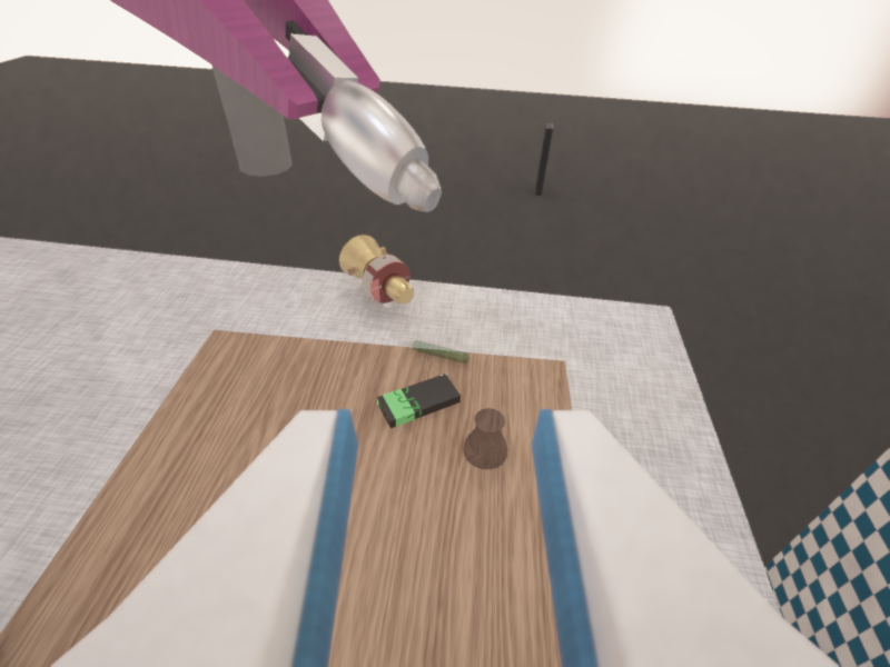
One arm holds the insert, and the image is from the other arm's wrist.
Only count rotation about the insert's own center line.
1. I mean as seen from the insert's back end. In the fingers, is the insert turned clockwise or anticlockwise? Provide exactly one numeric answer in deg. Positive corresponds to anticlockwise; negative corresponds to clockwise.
10
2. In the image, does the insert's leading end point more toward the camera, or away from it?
Toward
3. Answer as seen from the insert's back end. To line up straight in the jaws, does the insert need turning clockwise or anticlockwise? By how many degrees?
Clockwise, 10°
